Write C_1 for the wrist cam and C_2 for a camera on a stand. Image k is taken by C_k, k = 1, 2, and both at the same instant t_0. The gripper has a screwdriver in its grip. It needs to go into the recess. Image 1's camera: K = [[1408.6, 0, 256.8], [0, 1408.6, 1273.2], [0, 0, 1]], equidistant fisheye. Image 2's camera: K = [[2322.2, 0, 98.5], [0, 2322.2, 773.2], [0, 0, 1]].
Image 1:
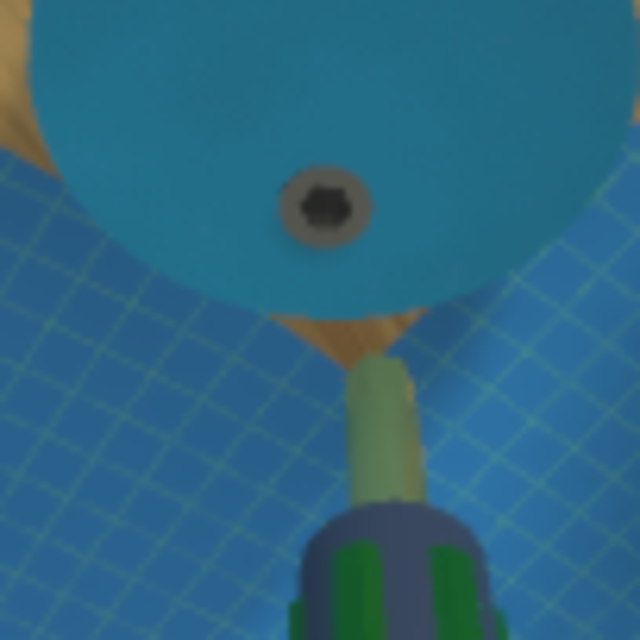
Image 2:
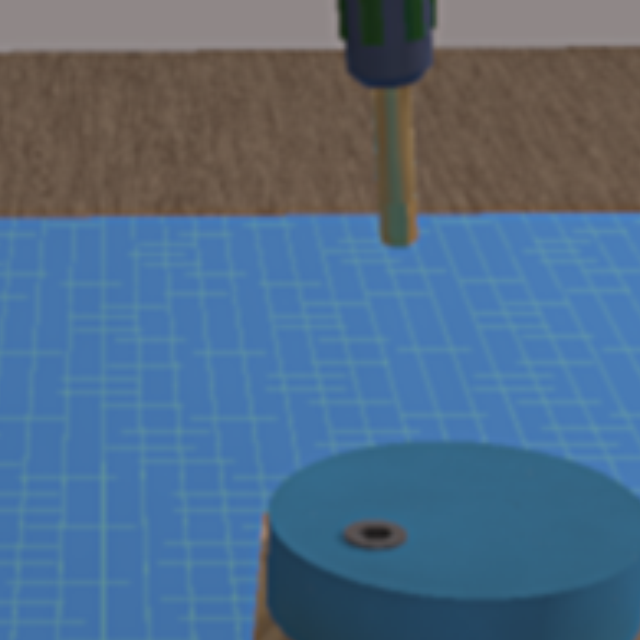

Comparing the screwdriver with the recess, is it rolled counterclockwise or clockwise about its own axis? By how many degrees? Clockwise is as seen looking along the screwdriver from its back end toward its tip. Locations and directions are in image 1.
Hard to tell from this view: somewhere between 18 deg clockwise and 14 deg counterclockwise. I'd look again from closer, or from another side.

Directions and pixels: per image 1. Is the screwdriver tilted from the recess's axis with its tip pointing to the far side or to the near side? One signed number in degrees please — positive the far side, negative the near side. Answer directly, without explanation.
-5

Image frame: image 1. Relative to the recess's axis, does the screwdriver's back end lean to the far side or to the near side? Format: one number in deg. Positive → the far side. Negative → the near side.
+5

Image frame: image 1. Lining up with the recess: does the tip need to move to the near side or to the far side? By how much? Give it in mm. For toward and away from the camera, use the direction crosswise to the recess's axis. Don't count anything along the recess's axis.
0.1 mm to the far side

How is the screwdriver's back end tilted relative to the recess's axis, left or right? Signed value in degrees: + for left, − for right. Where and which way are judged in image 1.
+4
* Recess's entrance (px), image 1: x=325, y=208
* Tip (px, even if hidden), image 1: x=378, y=378
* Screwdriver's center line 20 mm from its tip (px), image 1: x=385, y=469
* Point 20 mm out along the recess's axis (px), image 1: x=334, y=247
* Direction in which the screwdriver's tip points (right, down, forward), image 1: [0.02, -0.92, 0.39]
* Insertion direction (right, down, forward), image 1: [-0.02, -0.88, 0.48]
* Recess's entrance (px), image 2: x=375, y=532
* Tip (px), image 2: x=399, y=242
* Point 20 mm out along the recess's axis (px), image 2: x=380, y=453
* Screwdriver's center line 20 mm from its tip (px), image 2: x=394, y=153
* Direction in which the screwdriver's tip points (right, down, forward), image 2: [0.12, 0.84, 0.52]
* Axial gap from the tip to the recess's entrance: 70.2 mm
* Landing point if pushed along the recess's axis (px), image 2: x=382, y=534
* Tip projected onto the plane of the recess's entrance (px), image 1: x=337, y=205
